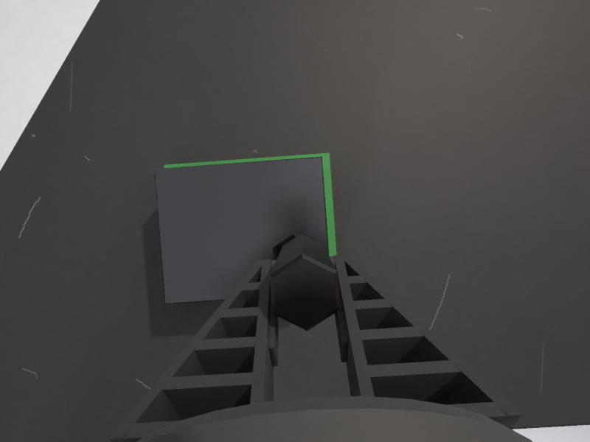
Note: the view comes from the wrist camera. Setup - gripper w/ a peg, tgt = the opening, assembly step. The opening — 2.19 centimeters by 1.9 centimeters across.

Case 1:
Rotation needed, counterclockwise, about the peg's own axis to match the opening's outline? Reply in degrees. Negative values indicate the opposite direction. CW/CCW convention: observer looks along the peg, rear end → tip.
0

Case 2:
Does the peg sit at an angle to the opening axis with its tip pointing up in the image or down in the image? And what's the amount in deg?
Up, 1°

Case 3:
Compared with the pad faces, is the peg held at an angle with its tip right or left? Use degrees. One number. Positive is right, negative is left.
0

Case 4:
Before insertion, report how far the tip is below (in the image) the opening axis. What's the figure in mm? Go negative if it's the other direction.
-2.3

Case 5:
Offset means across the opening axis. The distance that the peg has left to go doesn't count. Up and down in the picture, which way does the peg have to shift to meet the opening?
Down

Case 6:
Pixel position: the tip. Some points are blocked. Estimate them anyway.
(302, 255)

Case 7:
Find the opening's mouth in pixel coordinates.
(294, 258)

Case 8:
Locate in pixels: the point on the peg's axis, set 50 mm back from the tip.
(303, 276)

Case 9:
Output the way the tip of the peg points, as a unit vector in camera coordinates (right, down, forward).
[0.01, -0.03, 1.00]

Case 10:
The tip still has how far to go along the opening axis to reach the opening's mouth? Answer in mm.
Can't tell exactly when looking along the axis: roughly 0 to 16 mm. A look from the side would help.

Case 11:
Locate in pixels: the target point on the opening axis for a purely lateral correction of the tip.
(293, 260)

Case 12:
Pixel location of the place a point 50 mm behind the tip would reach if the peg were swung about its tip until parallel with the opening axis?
(305, 274)

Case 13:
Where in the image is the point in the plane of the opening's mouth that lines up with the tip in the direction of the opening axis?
(302, 253)
